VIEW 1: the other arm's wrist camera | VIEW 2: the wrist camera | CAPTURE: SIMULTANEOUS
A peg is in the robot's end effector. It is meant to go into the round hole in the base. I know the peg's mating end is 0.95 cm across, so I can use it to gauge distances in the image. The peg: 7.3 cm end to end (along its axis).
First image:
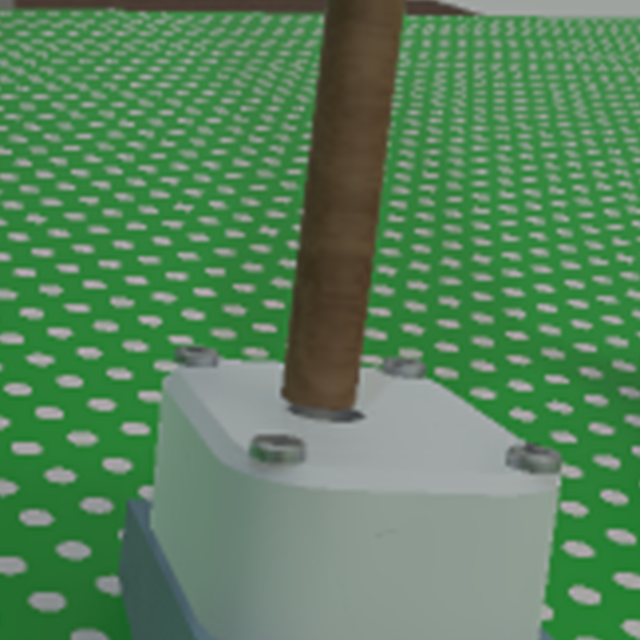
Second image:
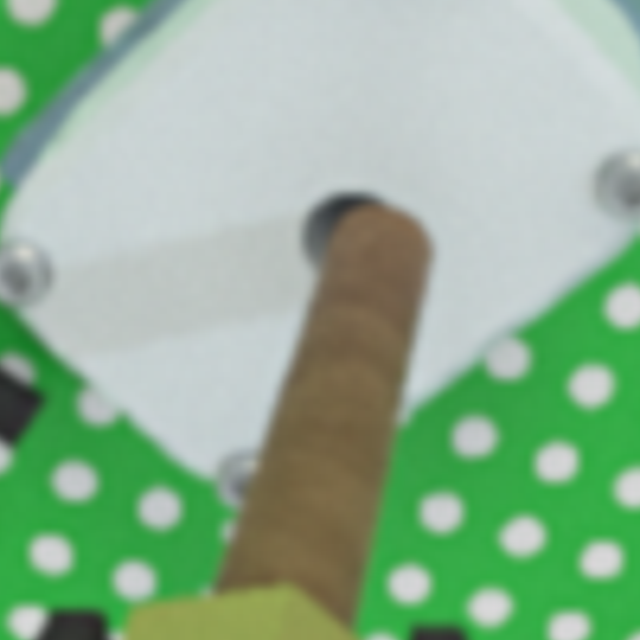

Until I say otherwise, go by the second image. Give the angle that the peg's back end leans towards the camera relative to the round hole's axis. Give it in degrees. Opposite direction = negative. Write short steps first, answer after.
Tip at [382, 249]
50 mm back along its center line: [284, 607]
If it were straight, that would be at [313, 603]
The difference has a component of 10.2 px farther from the camera
At about 12.01 px/mm, that's 10.2 / 12.01 = 0.8 mm
Its back end leans asin(0.8 / 50) = 1° that way, so its tip points closer to the camera
=> -1
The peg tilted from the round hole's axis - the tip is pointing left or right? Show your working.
Tip at [382, 249]
50 mm back along its center line: [284, 607]
If it were straight, that would be at [313, 603]
The difference has a component of 27.9 px left
At about 15.77 px/mm, that's 27.9 / 15.77 = 1.8 mm
Its back end leans asin(1.8 / 50) = 2° that way, so its tip points right
=> Right
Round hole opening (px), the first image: [326, 412]
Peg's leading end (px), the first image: [317, 402]
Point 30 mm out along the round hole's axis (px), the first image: [352, 175]
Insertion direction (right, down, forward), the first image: [-0.10, 0.98, 0.18]
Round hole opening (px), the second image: [354, 241]
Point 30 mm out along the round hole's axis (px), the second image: [313, 419]
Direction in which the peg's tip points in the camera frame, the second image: [0.06, -0.45, 0.89]
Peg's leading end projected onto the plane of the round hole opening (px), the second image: [384, 241]
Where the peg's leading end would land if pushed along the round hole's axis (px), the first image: [316, 415]
